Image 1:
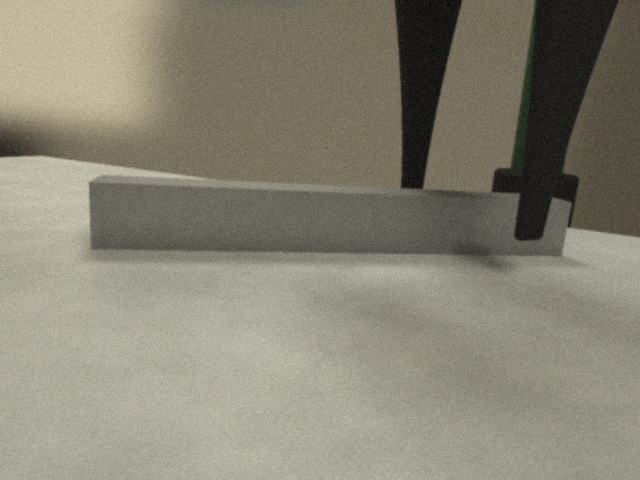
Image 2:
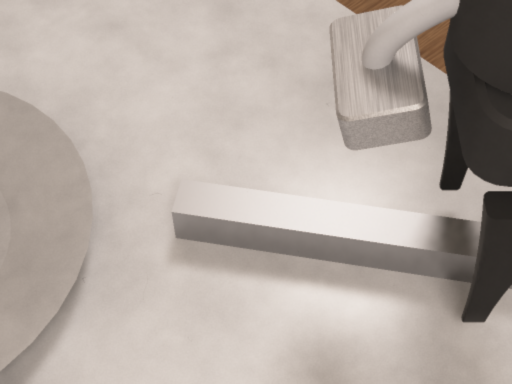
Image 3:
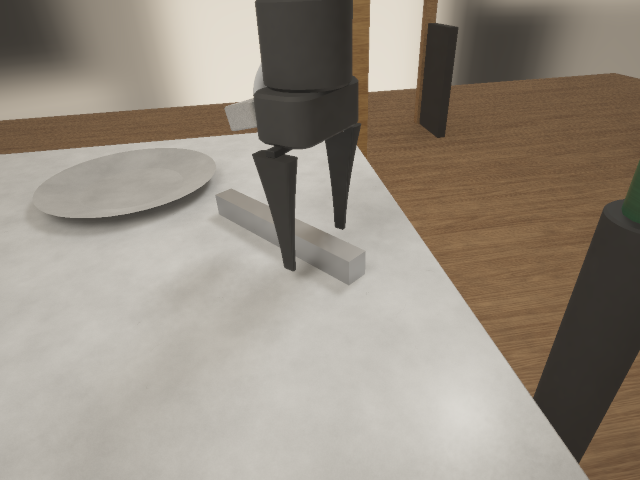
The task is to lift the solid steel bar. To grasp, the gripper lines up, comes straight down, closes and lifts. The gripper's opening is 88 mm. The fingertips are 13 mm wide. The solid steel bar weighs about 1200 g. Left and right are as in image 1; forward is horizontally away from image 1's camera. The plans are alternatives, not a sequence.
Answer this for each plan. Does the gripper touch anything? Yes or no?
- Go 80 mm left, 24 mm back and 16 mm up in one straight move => No
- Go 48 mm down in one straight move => Yes
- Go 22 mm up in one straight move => No
